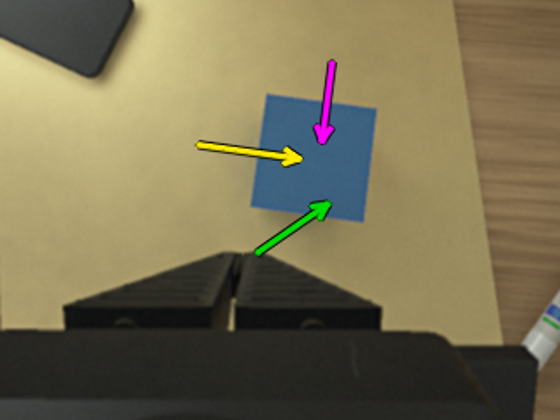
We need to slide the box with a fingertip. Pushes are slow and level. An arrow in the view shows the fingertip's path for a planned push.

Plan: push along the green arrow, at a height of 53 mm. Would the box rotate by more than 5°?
Yes
